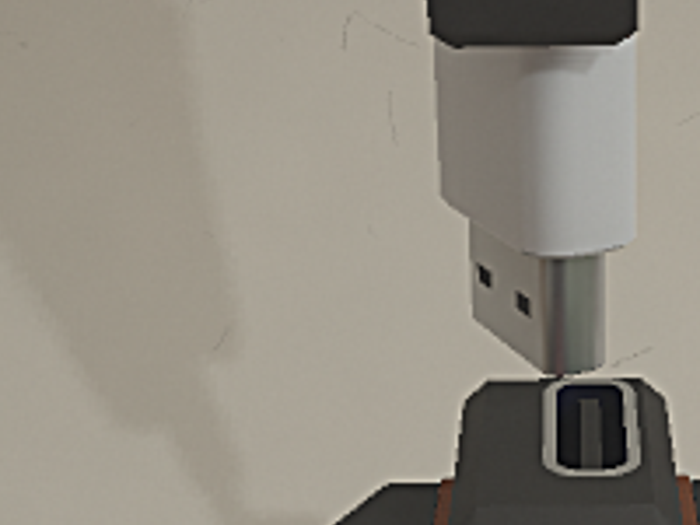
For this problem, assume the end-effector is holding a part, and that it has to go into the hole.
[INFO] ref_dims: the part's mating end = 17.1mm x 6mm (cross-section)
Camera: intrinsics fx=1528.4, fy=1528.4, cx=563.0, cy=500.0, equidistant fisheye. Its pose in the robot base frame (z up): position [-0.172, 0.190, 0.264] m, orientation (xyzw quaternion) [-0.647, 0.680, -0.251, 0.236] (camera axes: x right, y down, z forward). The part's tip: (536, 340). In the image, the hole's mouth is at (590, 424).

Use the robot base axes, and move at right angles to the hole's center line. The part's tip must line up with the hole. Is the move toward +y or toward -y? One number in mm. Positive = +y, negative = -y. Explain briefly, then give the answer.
Move to the right ≈ 4.8 mm, along [-0.04, -1.00, 0.01]
Move away from the viewer ≈ 0.2 mm, along [0.94, -0.04, -0.34]
y: 4.8 × -1.0 + 0.2 × -0.04 = -4.8 mm
=> -4.8

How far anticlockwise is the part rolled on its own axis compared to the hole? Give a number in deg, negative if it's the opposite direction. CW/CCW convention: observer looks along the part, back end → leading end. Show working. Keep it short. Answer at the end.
Across its leading end, its midline runs from (505, 346) to (566, 333)
Matched to the hole, that would run from (502, 340) to (570, 339)
So it's rolled about 27° anticlockwise
=> 27

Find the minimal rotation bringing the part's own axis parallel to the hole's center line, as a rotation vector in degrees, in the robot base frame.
[0, -1, 0]

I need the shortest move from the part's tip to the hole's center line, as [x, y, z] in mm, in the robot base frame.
[0.0, -4.8, 0.0]

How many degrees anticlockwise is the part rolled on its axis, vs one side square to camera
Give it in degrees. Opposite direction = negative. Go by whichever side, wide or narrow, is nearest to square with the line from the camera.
26

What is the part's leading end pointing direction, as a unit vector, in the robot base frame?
[-0.35, 0.00, -0.93]
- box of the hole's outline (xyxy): [555, 382, 629, 471]
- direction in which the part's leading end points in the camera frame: [0.01, 0.88, 0.48]
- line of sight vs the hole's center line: 63 deg
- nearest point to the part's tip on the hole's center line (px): (590, 338)
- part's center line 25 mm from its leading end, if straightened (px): (529, 63)
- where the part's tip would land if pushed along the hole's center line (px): (538, 426)
